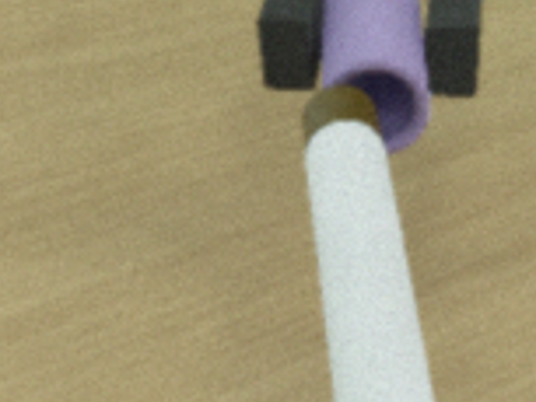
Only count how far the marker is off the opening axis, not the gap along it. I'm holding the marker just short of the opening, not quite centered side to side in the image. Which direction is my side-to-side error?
Leftward.

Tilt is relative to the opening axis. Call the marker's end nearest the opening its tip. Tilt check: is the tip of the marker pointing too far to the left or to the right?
left
